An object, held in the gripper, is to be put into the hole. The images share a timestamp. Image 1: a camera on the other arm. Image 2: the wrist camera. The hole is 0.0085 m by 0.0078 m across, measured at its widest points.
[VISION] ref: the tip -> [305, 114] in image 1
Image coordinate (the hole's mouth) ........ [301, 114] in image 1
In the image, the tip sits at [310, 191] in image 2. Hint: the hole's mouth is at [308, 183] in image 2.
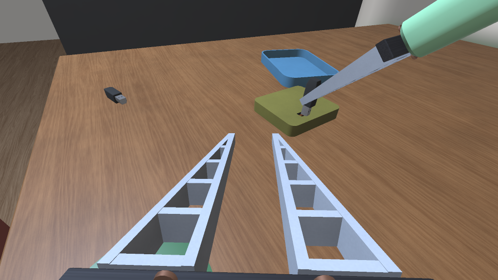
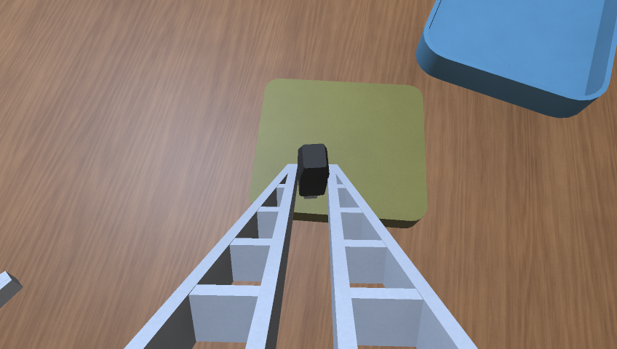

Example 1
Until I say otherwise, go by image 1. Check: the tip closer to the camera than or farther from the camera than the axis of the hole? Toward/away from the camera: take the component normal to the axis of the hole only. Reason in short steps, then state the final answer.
Image 1: tip at [305, 114], hole at [301, 114]
Image 2: tip at [310, 191], hole at [308, 183]
Let g be the gap along the axis, d the offset away from image 1's camera, and s the offset to the right in image 1
s ≈ 4.1 mm
In image 1 it looks 0.7 mm out along the axis: 0.87 g + 0.5 d = 0.7
In image 2 it looks 0.6 mm across the axis (right is positive): 0.87 d + 0.49 s = 0.6
Solving: g = 1.7 mm, d = -1.6 mm
So: closer

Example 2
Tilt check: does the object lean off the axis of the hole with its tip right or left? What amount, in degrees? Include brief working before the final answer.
Tip at [305, 114]
30 mm back along its center line: [312, 89]
If it were straight, that would be at [311, 89]
The difference has a component of 1.5 px right
At about 1.0 px/mm, that's 1.5 / 1.0 = 1.5 mm
Its back end leans asin(1.5 / 30) = 3° that way, so its tip points left
So: 3° left

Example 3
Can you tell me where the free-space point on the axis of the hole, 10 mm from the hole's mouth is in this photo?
[303, 106]

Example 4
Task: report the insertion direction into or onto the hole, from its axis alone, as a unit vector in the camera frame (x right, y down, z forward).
[-0.04, 0.79, 0.62]

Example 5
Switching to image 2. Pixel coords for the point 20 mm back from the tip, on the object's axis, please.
[311, 176]

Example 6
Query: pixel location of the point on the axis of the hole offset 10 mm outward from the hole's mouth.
[307, 175]

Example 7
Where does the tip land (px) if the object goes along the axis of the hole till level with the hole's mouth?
[310, 192]

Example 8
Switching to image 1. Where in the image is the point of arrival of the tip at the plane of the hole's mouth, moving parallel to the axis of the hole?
[305, 115]
